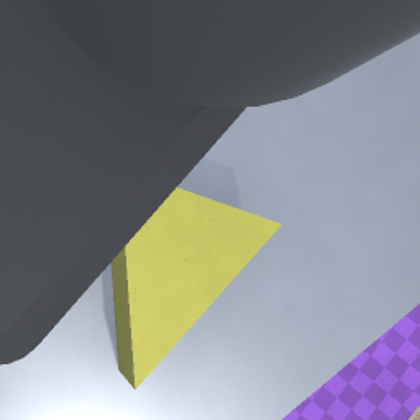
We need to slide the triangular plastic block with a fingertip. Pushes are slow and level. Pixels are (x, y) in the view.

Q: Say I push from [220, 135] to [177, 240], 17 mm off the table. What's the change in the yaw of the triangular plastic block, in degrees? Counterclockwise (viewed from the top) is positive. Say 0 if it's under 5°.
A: 0
